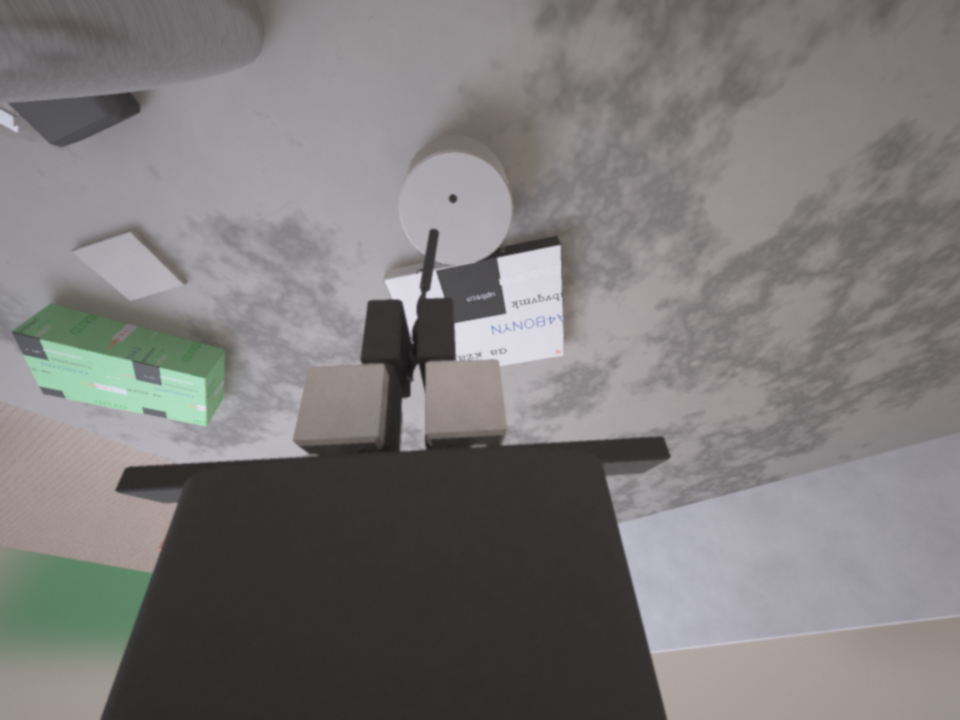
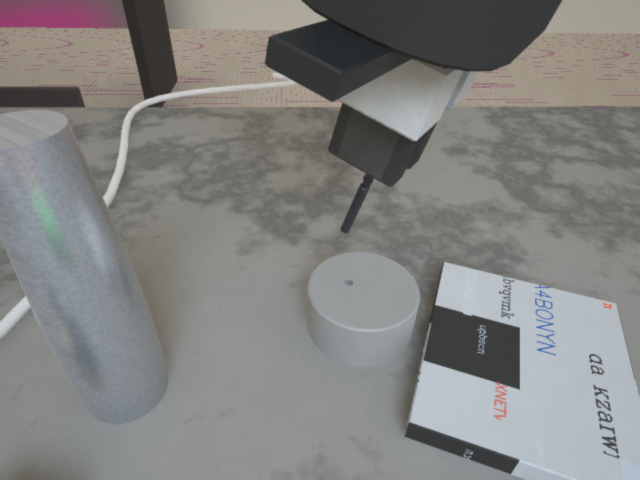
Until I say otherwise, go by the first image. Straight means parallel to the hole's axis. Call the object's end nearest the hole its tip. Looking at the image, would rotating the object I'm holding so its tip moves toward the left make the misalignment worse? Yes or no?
No
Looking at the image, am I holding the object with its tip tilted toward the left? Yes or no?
No
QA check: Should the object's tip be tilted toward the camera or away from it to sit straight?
The tip should be tilted 18.6° away from the camera.
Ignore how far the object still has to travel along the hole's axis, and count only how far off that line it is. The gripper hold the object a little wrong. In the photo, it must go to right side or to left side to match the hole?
Right side
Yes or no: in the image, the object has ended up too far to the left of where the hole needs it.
Yes
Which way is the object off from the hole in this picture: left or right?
left
